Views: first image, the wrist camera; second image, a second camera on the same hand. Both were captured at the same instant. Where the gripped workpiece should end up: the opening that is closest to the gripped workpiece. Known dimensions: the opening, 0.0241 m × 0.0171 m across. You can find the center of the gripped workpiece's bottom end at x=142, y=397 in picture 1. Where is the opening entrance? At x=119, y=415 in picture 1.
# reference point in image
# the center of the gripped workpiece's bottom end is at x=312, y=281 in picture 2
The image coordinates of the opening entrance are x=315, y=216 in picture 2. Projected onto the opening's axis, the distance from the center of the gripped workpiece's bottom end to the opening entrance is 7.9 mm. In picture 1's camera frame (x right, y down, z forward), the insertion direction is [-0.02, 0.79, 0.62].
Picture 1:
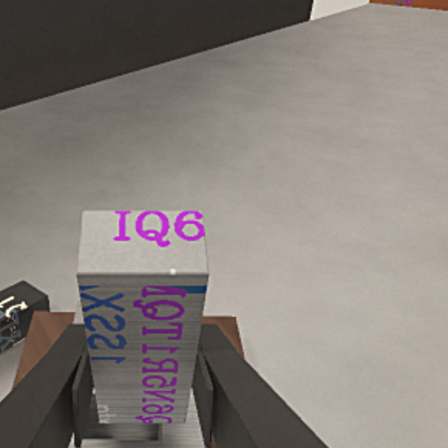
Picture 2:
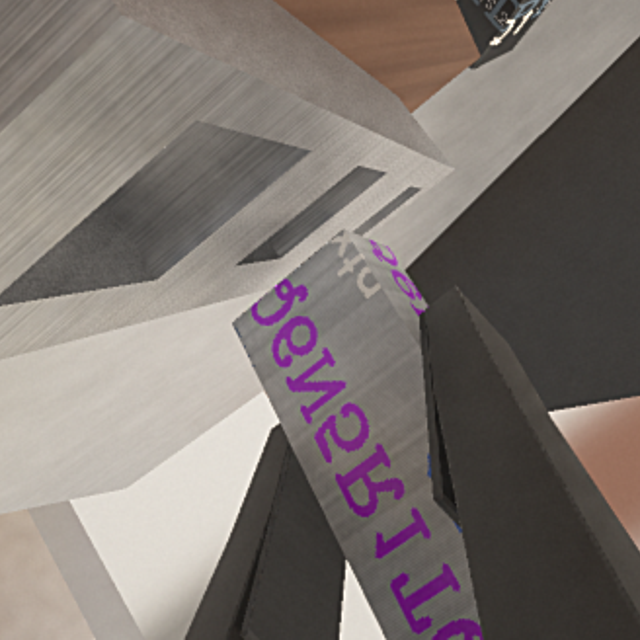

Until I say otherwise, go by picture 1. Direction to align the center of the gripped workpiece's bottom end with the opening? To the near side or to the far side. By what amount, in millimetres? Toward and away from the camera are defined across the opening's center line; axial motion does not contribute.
0 mm

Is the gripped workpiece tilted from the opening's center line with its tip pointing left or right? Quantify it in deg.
right, 1 degree

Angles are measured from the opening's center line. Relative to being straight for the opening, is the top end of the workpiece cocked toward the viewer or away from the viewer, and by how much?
Toward the viewer, 16°

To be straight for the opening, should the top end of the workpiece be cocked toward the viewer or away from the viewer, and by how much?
Away from the viewer, 16°

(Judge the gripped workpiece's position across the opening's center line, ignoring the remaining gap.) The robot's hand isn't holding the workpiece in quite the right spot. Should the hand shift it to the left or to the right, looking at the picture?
It should shift it to the left.

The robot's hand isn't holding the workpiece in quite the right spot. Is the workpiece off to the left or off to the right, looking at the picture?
It's off to the right.

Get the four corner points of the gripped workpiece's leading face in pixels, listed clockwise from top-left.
x=102, y=372, x=182, y=372, x=185, y=423, x=100, y=423

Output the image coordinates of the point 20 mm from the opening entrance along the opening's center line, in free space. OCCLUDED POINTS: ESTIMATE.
x=119, y=364

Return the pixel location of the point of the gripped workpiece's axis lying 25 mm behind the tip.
x=142, y=347

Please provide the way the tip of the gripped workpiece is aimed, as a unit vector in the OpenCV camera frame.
[0.00, 0.59, 0.81]

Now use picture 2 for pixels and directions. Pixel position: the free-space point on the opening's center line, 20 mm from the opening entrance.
x=390, y=322

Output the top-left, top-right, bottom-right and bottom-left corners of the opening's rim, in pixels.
x=234, y=266, x=358, y=165, x=387, y=172, x=280, y=258

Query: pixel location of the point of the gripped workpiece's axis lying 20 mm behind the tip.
x=378, y=394

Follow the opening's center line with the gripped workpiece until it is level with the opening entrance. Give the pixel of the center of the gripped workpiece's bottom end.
x=284, y=241

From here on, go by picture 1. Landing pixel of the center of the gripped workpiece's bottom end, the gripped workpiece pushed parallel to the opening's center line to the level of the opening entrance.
x=142, y=416

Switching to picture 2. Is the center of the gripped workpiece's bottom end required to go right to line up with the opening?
yes

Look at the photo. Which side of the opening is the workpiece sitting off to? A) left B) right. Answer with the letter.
A
